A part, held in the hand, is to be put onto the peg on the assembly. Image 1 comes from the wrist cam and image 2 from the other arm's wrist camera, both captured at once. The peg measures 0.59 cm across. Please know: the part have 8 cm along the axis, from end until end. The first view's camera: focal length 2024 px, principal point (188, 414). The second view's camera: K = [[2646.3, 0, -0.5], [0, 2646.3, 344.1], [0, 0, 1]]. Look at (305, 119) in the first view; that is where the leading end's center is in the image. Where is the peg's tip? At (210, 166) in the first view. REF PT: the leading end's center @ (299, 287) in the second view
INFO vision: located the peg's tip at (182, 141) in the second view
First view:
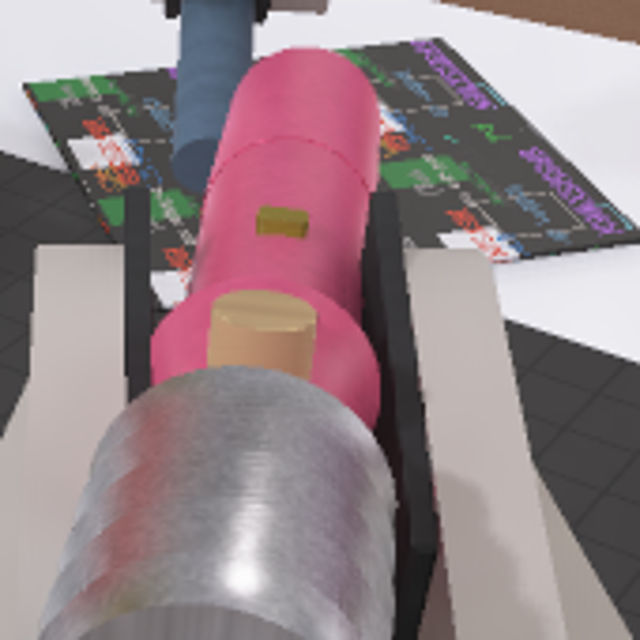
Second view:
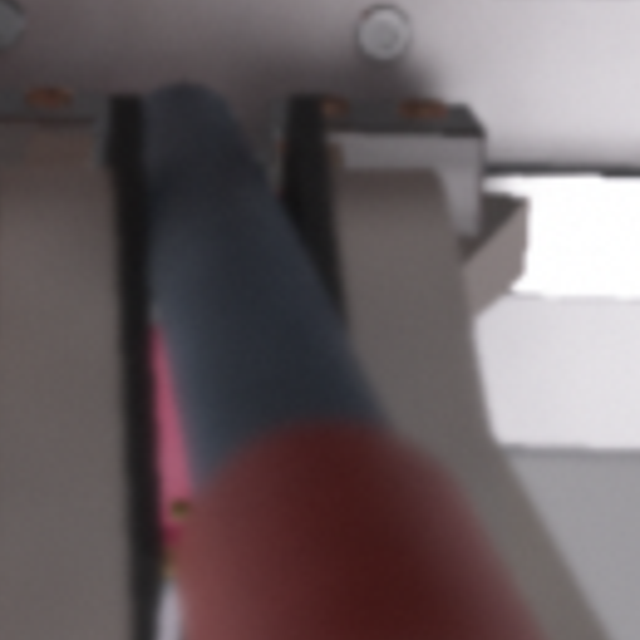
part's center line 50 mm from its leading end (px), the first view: (256, 407)
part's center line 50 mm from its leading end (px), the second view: (161, 466)
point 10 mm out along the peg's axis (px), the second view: (172, 111)
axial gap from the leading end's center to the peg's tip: 2.7 mm
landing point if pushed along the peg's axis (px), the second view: (305, 299)
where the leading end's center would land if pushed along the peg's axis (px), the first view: (305, 93)

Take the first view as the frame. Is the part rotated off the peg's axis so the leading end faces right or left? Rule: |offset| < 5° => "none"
none

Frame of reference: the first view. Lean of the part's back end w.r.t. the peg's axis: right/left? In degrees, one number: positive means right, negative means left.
-3.6

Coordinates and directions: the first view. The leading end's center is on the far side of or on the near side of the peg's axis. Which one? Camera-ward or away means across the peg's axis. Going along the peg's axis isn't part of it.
near side

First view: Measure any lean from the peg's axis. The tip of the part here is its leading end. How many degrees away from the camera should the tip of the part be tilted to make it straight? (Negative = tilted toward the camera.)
-27.0°

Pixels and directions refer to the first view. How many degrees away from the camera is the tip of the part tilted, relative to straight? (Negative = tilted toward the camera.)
27.0°
